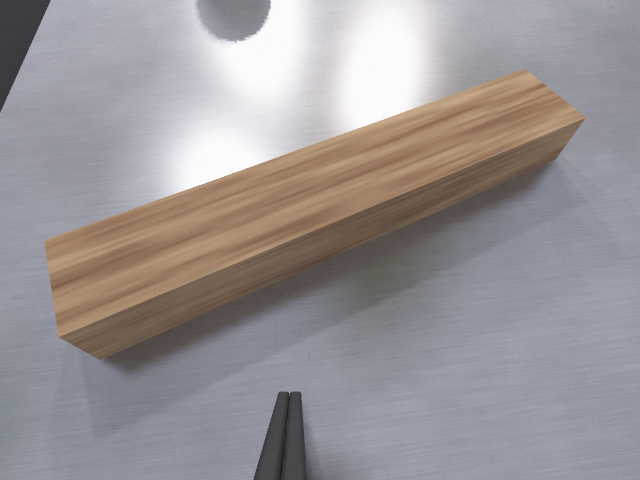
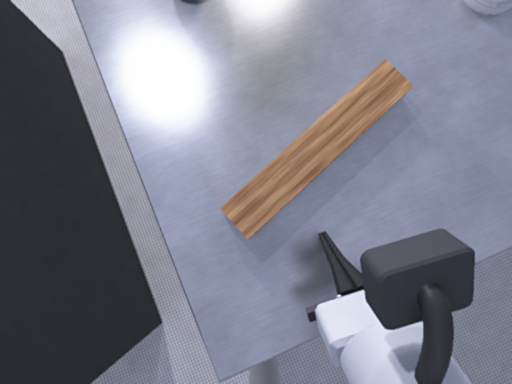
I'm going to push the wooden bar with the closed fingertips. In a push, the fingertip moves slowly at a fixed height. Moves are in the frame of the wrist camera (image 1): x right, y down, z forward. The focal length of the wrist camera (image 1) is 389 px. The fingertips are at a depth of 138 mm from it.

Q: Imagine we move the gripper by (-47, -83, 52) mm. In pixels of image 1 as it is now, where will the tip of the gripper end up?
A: (202, 189)

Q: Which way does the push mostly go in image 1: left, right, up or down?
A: up

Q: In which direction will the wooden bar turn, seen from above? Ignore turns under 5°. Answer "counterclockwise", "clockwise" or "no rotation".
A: clockwise
